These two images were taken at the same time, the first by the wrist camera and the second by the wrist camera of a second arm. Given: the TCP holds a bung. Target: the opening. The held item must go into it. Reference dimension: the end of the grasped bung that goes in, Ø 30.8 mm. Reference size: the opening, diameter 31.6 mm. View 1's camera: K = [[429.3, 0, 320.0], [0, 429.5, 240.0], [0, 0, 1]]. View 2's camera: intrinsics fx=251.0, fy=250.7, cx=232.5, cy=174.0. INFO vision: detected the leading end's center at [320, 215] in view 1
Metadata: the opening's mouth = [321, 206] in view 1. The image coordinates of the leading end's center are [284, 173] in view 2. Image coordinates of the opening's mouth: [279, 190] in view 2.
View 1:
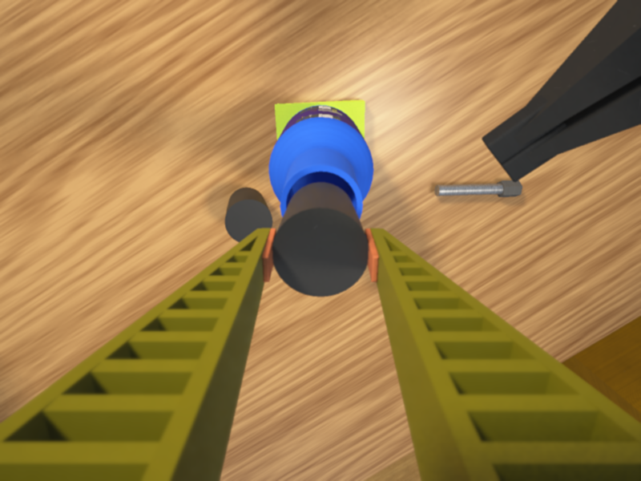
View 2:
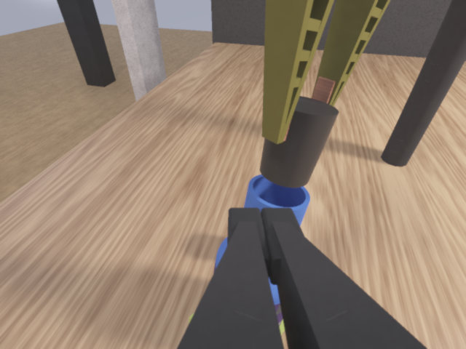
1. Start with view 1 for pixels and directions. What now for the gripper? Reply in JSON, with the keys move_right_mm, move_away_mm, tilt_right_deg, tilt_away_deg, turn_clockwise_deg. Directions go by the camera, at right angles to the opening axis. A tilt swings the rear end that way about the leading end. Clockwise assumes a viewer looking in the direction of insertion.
{"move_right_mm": 0.3, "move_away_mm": -0.2, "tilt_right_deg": 0, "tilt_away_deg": 0, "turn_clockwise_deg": 0}
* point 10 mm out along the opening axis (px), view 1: [321, 213]
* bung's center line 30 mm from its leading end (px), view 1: [320, 242]
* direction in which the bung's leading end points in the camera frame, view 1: [0.00, -0.38, 0.92]
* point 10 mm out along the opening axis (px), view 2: [283, 175]
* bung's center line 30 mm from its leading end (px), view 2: [298, 123]
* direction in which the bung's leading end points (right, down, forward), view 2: [-0.14, 0.84, 0.52]
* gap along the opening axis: 11.5 mm
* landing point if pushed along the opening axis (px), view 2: [279, 189]
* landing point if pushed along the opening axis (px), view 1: [320, 206]
